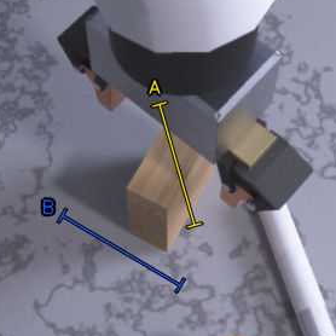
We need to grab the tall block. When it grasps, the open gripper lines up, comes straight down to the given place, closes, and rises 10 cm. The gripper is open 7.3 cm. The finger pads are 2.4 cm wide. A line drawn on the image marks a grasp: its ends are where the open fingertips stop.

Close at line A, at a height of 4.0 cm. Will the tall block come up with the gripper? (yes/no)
yes
